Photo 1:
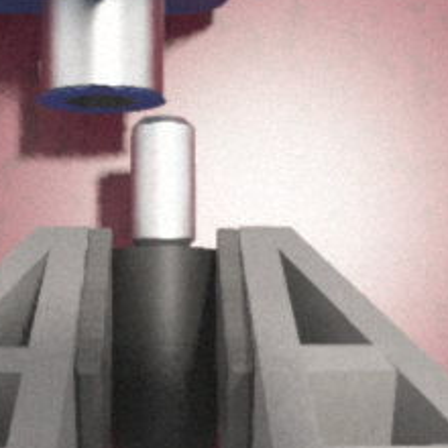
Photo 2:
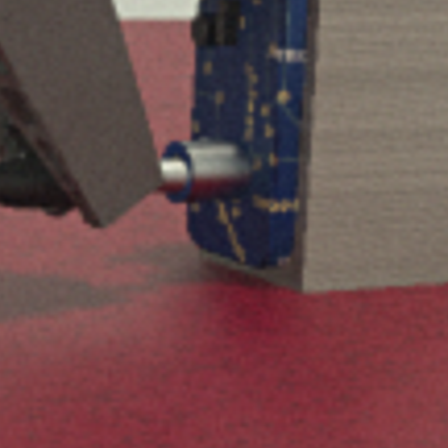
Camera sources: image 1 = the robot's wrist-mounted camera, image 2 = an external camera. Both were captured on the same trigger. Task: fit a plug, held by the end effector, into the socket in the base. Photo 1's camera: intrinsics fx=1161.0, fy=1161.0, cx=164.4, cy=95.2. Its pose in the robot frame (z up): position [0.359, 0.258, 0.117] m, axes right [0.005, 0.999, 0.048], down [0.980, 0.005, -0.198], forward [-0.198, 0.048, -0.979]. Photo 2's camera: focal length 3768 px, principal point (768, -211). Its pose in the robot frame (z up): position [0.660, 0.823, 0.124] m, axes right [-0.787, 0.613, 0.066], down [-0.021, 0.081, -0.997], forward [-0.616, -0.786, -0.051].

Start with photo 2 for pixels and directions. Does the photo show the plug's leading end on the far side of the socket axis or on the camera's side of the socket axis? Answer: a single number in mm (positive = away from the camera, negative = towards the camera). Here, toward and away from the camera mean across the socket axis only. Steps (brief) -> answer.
Photo 2: tip at (182, 175), socket at (175, 172)
Photo 1: tip at (163, 119), socket at (102, 101)
Let g be the gap along the axis, d the offset away from photo 2's camera, and s the offset downward in photo 2
s ≈ 0.6 mm
In photo 2 it looks -1.1 mm out along the axis: 0.87 g + 0.49 d = -1.1
In photo 1 it looks 5.2 mm across the axis (right is positive): -0.98 d + 0.19 s = 5.2
Solving: g = 1.7 mm, d = -5.2 mm
=> -5.2
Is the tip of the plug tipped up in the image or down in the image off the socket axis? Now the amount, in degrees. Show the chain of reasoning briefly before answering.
Tip at (182, 175)
30 mm back along its center line: (22, 182)
If it were straight, that would be at (22, 182)
The difference has a component of 0.0 px down in the image
At about 6.07 px/mm, that's 0.0 / 6.07 = 0.0 mm
Its back end leans asin(0.0 / 30) = 0° that way
=> 0°
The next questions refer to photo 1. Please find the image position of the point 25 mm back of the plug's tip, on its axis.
(164, 423)
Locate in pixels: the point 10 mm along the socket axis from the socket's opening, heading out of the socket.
(101, 218)
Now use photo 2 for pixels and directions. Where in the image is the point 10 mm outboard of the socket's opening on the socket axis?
(124, 174)
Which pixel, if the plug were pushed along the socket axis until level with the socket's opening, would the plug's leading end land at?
(191, 174)
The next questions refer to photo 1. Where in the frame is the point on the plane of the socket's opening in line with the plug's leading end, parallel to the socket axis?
(163, 100)
